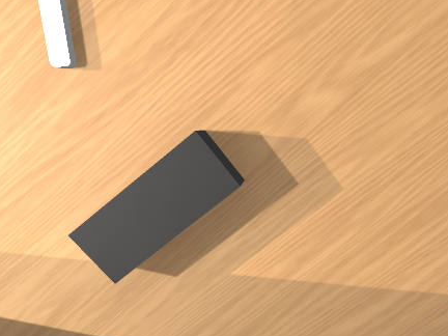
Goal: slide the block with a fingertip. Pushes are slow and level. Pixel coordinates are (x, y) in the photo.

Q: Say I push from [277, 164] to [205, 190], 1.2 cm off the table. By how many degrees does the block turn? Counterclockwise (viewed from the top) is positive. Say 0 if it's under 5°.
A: 0
